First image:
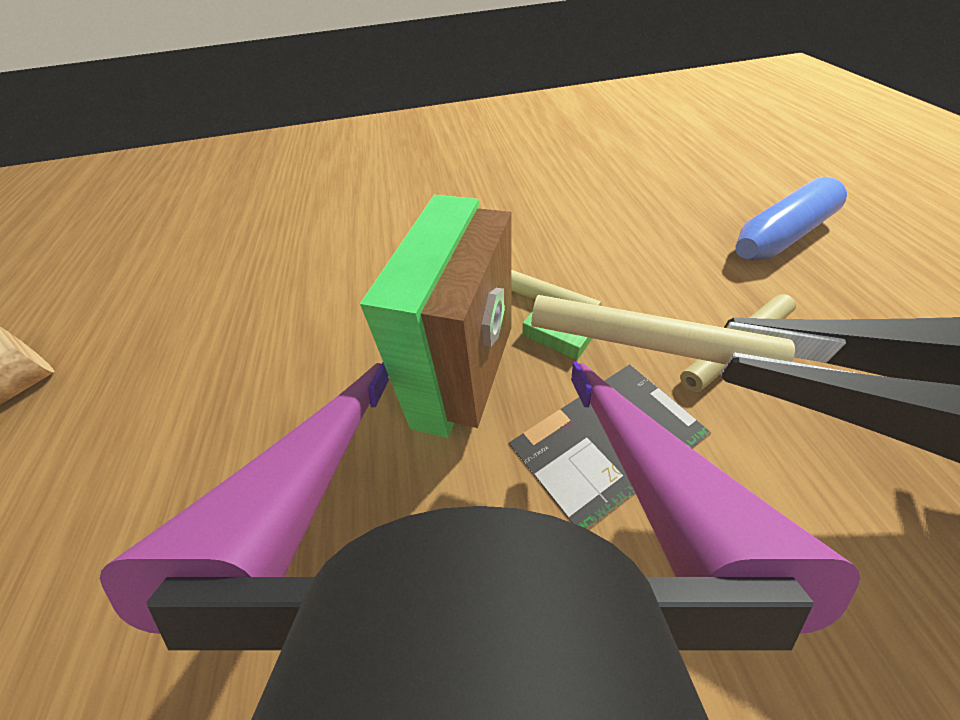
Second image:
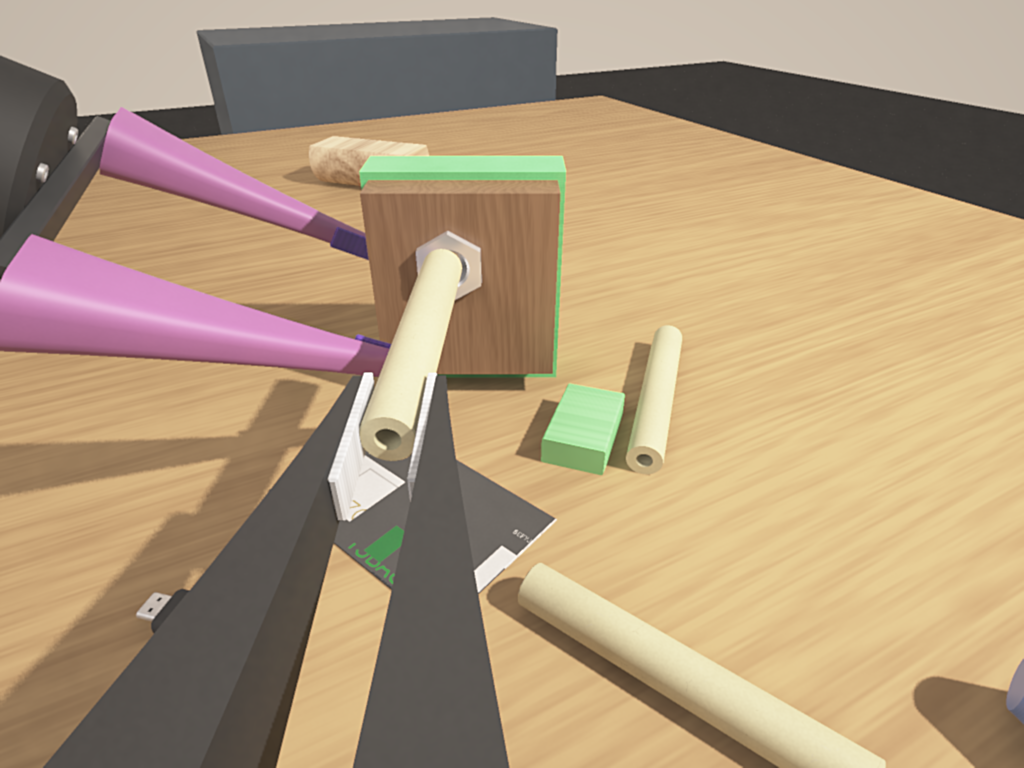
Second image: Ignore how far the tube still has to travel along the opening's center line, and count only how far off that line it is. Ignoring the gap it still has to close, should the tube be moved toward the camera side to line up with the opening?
No
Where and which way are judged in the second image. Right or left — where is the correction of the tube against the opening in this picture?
Right
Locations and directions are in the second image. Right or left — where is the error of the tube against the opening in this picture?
Left
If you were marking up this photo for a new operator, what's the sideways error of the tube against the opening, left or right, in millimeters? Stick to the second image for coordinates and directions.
Left, 2.4 mm
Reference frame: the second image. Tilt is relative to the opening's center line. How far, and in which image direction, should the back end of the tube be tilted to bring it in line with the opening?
2° to the right
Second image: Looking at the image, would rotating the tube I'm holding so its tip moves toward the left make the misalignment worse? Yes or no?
No
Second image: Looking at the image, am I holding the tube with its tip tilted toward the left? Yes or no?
No
